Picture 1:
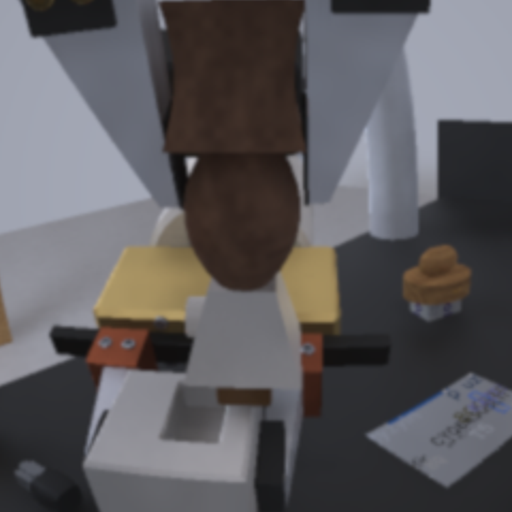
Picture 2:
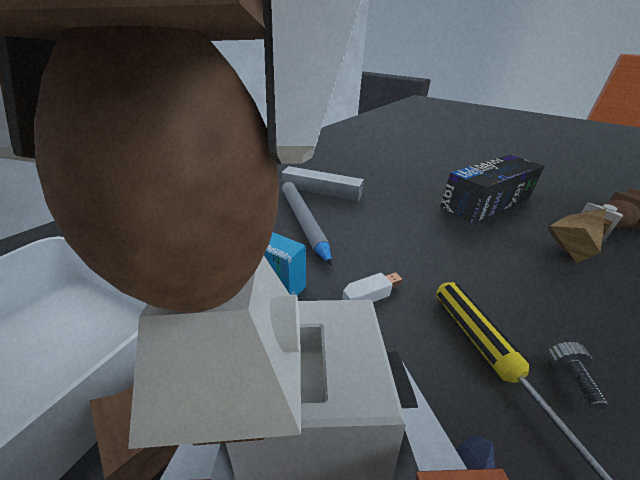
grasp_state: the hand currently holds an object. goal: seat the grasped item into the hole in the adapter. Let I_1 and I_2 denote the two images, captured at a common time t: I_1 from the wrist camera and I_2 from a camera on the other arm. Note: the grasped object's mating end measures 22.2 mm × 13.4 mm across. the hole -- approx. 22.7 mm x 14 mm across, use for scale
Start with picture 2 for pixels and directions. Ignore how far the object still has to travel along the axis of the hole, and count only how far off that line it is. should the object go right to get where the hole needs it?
yes

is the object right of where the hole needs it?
no

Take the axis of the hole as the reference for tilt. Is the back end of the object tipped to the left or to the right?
left

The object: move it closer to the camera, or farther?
Farther

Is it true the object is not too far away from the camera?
Yes

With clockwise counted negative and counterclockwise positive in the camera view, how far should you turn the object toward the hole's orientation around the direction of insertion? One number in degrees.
-1.8°

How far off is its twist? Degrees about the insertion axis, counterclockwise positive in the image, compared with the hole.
+1.8

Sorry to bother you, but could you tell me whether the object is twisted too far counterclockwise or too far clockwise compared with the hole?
Counterclockwise
